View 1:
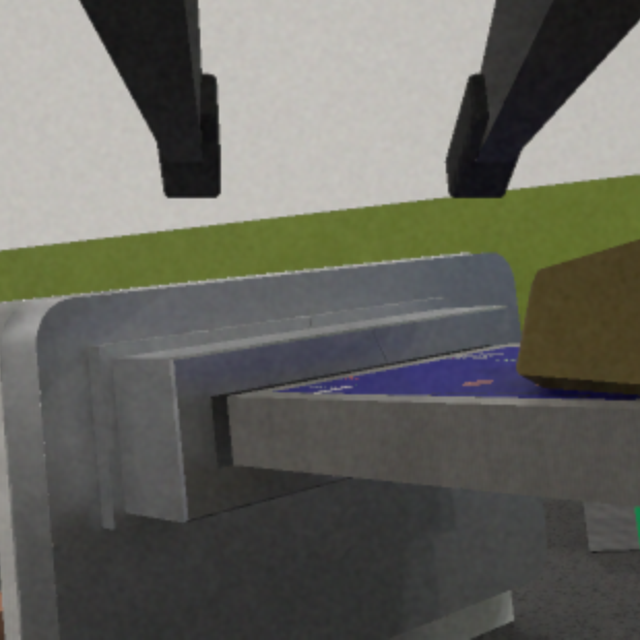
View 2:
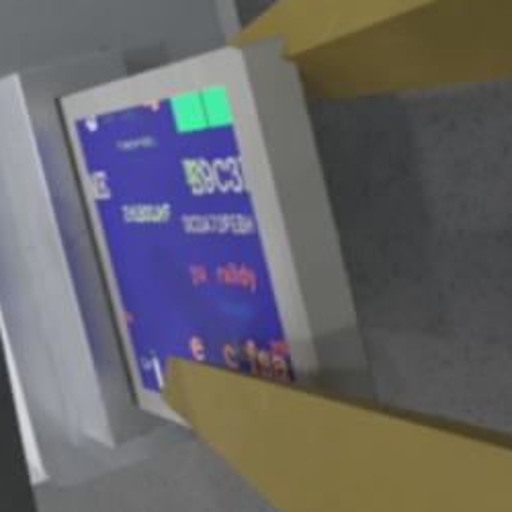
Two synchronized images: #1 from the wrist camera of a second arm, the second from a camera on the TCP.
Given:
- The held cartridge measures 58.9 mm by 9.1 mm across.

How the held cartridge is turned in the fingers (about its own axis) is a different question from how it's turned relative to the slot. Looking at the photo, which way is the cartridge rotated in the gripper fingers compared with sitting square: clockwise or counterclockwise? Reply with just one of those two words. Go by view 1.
counterclockwise
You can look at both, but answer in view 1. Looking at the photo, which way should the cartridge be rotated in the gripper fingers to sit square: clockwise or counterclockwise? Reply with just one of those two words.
clockwise
